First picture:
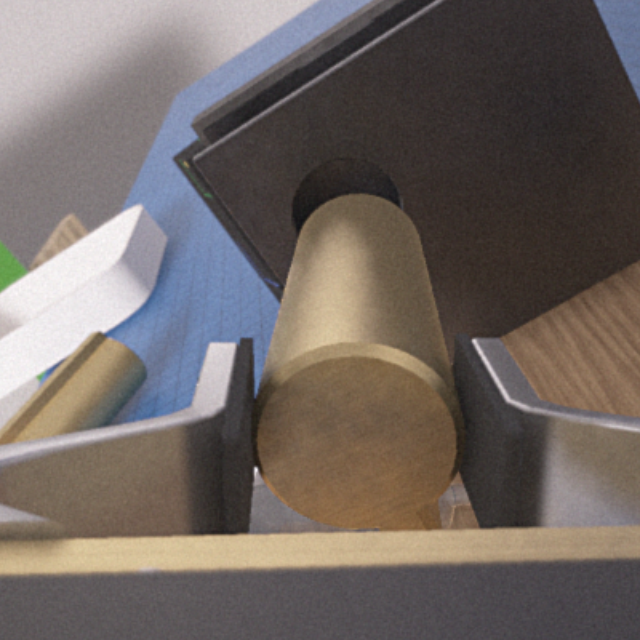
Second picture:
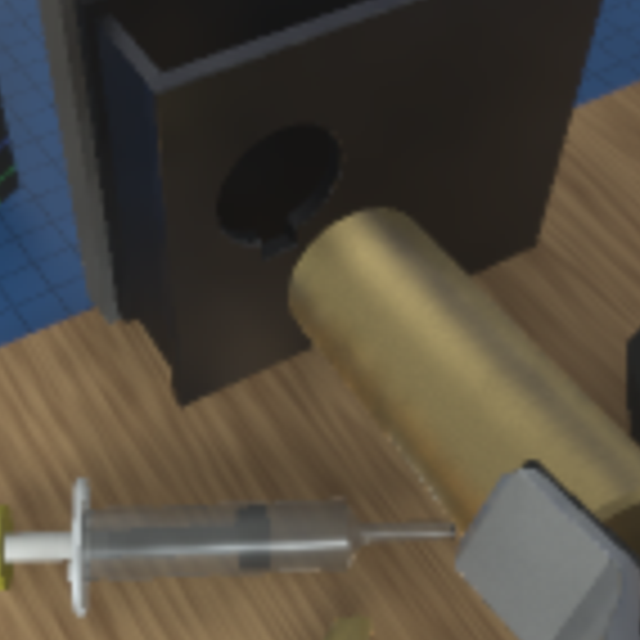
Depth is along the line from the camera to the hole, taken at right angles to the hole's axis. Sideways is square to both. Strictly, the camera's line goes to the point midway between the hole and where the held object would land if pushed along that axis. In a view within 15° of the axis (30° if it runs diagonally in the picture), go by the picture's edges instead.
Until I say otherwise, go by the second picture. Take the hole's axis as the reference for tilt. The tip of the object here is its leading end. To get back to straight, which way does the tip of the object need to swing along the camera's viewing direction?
Toward the camera
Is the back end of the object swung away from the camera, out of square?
No
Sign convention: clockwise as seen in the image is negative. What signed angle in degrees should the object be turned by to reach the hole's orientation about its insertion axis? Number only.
4
